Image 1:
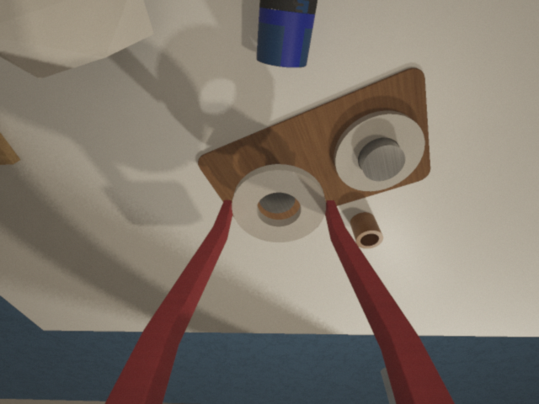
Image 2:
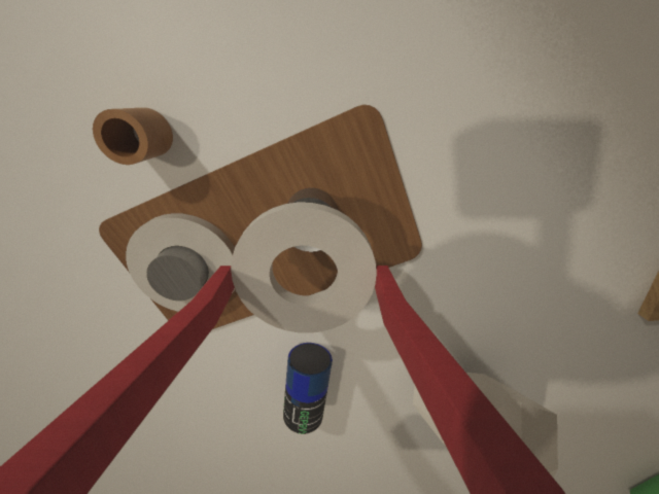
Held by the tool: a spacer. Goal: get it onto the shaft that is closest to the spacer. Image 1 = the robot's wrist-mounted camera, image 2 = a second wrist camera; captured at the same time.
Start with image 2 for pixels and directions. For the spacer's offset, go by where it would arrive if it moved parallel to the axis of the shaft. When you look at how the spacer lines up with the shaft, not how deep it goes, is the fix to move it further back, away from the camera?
No
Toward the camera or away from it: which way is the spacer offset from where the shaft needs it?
Away
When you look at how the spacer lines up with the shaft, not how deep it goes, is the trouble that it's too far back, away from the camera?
Yes
